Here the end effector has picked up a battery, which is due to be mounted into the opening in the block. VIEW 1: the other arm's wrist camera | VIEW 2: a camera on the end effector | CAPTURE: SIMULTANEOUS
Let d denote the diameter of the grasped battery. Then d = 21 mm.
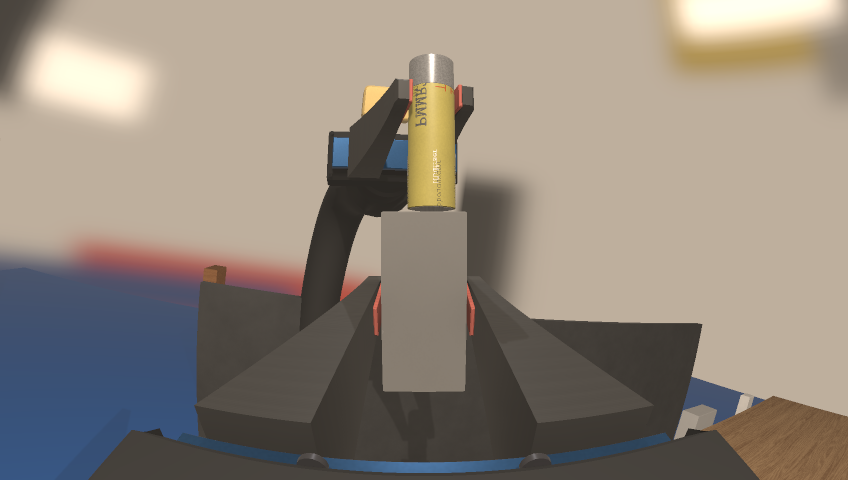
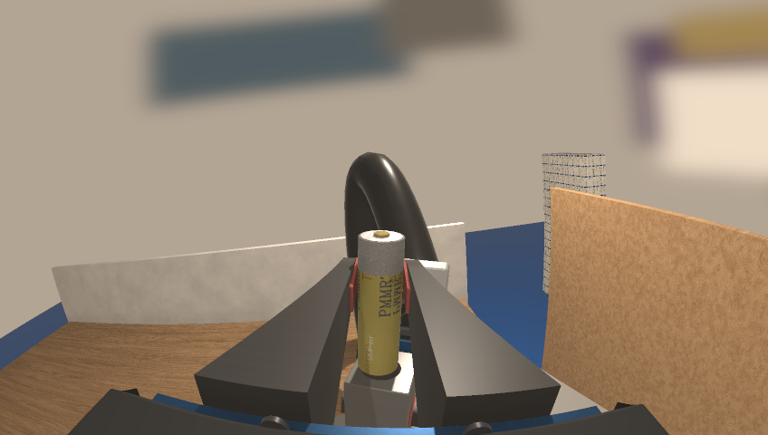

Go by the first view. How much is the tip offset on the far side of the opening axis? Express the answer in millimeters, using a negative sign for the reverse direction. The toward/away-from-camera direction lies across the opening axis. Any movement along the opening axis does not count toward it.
1
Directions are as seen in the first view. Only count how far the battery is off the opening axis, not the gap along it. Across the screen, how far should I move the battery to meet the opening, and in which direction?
2 mm to the left
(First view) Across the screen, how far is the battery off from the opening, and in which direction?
2 mm to the right
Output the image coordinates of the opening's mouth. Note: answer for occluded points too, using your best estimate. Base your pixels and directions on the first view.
[427, 215]
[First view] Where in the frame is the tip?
[431, 209]
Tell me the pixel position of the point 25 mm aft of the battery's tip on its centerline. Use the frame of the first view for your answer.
[431, 153]
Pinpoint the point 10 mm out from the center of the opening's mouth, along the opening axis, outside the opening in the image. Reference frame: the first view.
[427, 192]
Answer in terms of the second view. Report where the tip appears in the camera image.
[377, 364]
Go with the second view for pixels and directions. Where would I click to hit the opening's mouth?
[380, 367]
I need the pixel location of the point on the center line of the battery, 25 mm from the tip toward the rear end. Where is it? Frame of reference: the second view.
[379, 323]
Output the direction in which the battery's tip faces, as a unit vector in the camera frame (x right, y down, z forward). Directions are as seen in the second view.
[-0.03, 0.98, 0.21]
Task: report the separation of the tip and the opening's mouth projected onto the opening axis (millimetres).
3 mm
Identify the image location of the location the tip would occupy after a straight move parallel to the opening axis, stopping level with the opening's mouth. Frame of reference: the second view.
[377, 368]
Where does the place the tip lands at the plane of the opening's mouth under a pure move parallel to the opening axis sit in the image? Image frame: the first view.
[431, 215]
